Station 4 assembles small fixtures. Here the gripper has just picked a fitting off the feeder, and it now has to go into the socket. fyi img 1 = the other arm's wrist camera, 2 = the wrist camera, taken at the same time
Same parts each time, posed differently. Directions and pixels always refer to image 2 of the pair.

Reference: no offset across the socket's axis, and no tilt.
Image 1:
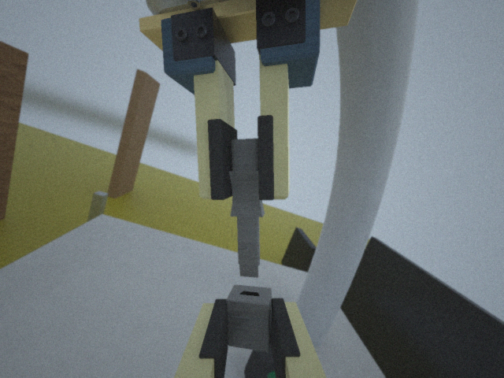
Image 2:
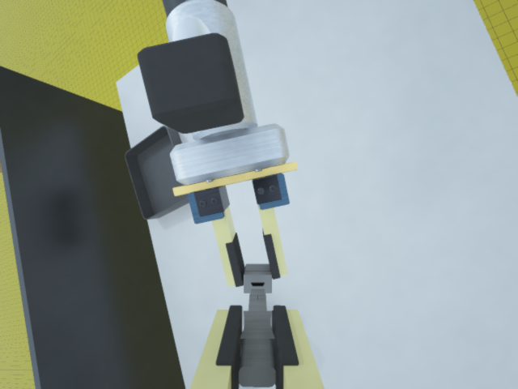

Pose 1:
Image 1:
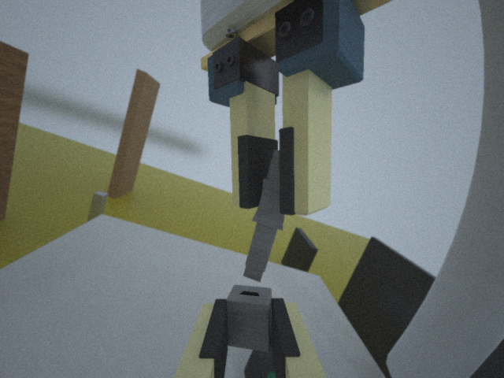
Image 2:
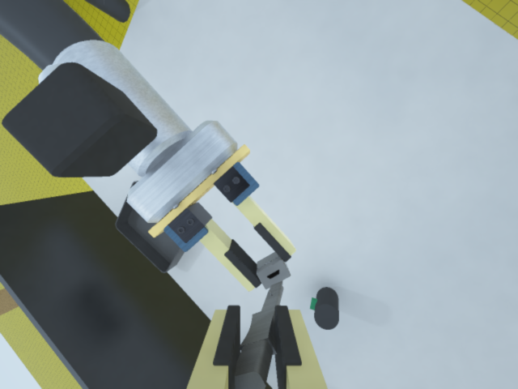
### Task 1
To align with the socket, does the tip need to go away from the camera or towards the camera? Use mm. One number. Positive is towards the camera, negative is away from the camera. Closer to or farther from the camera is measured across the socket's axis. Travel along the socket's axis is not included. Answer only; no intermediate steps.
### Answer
+4.5
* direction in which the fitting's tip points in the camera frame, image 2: [0.26, -0.14, 0.96]

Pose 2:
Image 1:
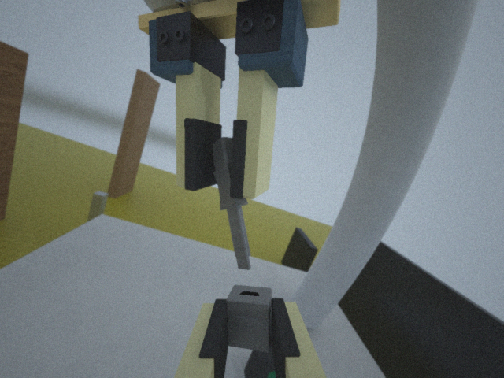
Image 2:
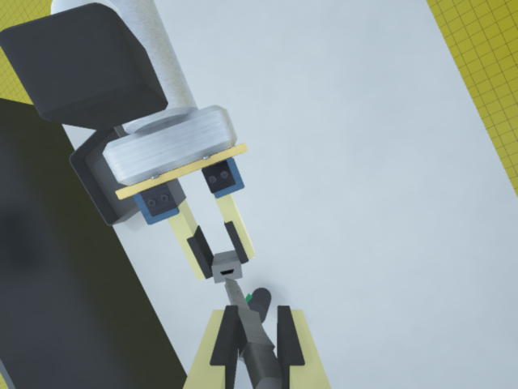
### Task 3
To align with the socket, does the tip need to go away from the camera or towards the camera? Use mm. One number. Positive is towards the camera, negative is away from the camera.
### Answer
-0.6
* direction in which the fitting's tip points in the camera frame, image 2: [-0.36, -0.23, 0.90]

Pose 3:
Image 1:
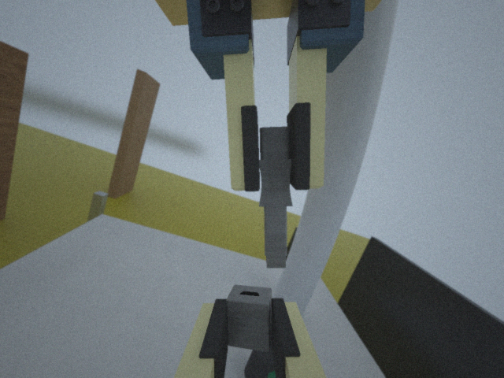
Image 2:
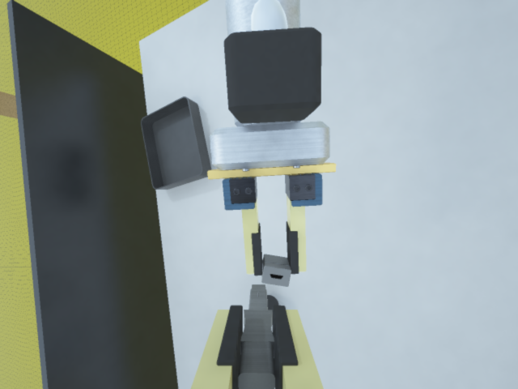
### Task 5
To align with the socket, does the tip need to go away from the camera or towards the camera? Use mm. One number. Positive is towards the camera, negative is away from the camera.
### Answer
-1.3
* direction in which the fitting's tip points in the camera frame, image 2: [0.01, -0.10, 1.00]

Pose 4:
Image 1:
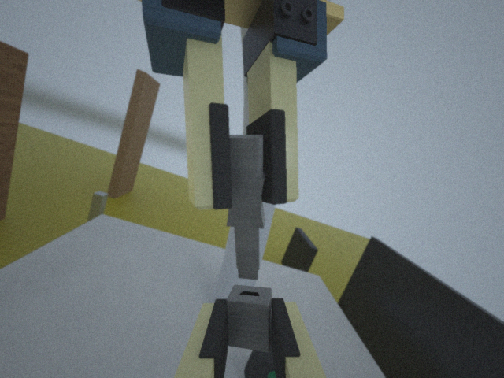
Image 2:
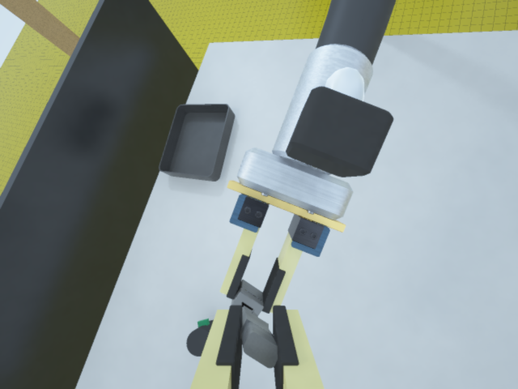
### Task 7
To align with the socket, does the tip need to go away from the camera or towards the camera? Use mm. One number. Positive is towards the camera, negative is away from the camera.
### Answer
-2.9
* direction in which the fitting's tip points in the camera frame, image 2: [-0.12, 0.31, 0.94]

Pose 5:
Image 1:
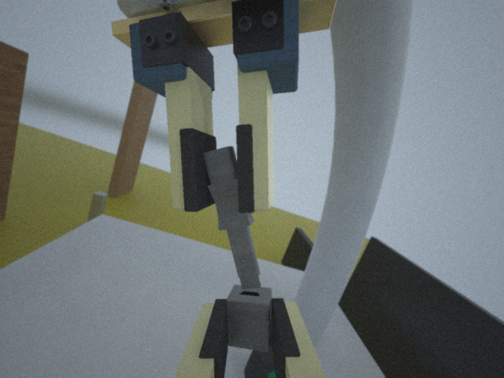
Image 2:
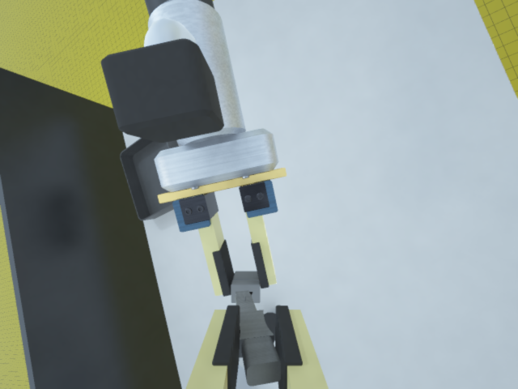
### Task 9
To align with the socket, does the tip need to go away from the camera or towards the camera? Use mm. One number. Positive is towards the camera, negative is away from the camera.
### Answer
-3.6
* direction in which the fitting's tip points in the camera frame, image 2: [-0.21, 0.01, 0.98]
